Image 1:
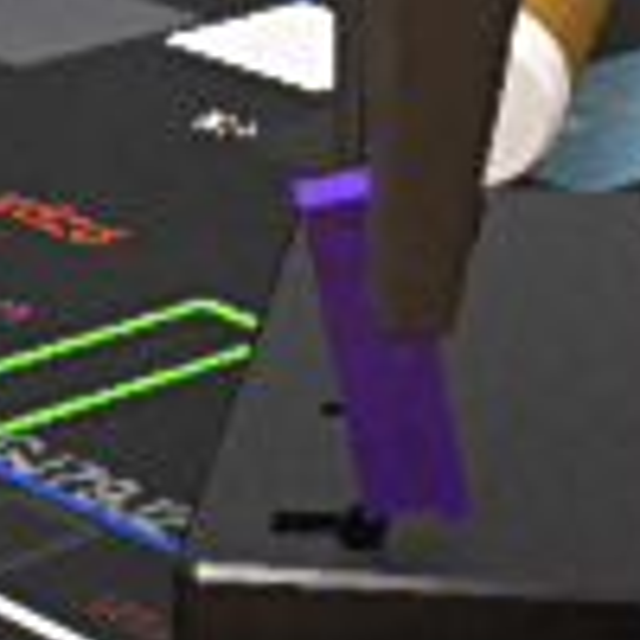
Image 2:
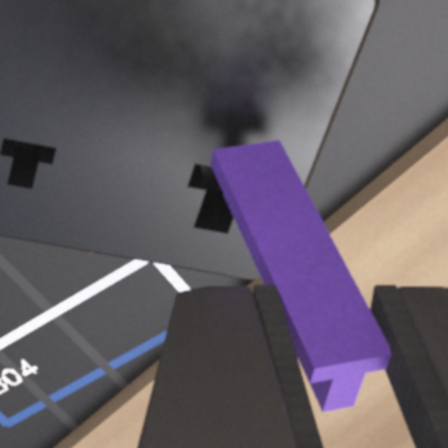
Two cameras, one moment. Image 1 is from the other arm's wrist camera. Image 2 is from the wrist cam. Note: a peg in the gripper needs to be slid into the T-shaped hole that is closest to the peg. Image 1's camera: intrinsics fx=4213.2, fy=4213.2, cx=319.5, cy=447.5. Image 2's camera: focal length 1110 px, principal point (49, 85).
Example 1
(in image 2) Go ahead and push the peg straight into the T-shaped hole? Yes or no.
No. Tilt the peg's back end 9 degrees to the left and 15 degrees nearer to the camera, pivoting on its tip. Twist it 12 degrees clockwise, as seen from its back end. Shift the peg 3.1 mm to the left and 5.7 mm further from the camera. Then slide it straight in.
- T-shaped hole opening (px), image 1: (329, 524)
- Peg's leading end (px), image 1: (413, 498)
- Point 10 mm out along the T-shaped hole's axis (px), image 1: (331, 405)
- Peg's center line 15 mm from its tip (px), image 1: (382, 341)
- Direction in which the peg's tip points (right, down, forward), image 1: [0.17, 0.79, 0.59]
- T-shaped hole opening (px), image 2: (221, 201)
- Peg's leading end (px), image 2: (241, 169)
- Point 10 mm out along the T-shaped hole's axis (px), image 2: (232, 253)
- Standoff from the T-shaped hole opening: 2.7 mm
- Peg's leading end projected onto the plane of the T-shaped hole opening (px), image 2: (238, 156)
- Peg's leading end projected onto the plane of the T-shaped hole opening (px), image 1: (412, 529)
